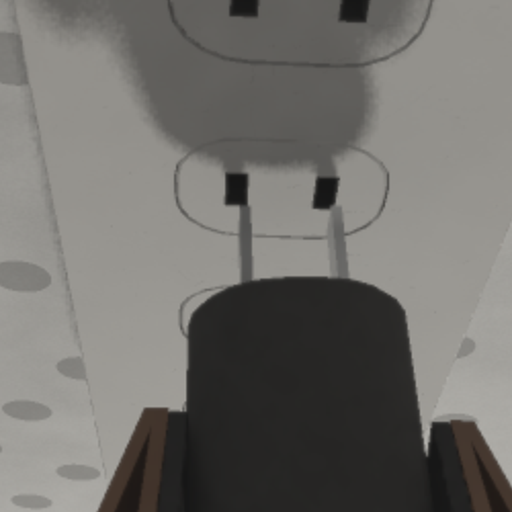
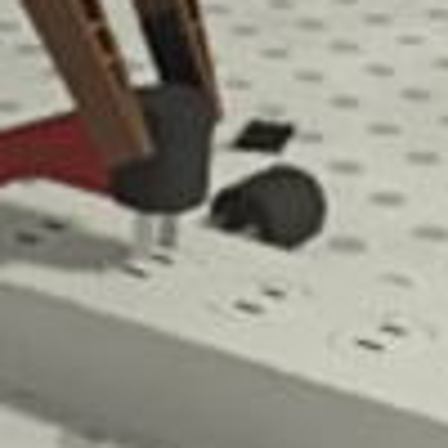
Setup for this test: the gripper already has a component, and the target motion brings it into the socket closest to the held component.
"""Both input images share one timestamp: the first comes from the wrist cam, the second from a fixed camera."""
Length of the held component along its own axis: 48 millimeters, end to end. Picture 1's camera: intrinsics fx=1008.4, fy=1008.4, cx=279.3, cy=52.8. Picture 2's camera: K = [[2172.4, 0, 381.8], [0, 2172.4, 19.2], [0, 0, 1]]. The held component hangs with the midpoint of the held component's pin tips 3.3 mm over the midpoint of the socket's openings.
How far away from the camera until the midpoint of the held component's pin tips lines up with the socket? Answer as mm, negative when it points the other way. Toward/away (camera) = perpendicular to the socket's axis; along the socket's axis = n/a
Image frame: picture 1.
-1.4
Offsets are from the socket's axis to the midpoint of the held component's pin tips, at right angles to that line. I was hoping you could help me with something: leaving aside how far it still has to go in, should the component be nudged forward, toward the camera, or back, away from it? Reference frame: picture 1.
forward
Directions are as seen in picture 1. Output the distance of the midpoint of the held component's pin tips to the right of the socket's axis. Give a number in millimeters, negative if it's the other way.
1.2
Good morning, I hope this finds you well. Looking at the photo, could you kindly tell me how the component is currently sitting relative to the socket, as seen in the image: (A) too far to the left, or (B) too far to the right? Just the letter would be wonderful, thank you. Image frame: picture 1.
B
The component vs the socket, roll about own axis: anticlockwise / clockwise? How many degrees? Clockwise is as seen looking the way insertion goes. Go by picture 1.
clockwise, 1°
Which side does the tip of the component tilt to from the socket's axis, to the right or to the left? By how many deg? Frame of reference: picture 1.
left, 3°
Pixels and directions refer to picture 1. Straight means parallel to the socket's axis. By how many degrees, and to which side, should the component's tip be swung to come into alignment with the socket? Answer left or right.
3 degrees, right
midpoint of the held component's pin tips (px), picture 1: (289, 216)
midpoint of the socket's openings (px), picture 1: (281, 191)
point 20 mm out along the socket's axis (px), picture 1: (278, 320)
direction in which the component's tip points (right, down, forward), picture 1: [-0.05, -0.74, 0.68]
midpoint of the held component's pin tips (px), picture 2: (154, 254)
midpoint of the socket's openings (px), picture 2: (147, 265)
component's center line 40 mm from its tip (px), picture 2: (164, 123)
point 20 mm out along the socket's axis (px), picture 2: (150, 201)
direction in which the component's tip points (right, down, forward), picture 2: [-0.10, 0.97, 0.24]
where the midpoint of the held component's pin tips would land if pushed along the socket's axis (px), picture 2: (154, 265)
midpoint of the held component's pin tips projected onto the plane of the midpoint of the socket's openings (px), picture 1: (289, 197)
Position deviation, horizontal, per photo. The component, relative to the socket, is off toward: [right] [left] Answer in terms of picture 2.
Right
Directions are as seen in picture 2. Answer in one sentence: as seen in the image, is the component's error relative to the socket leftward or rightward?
Its error is rightward.
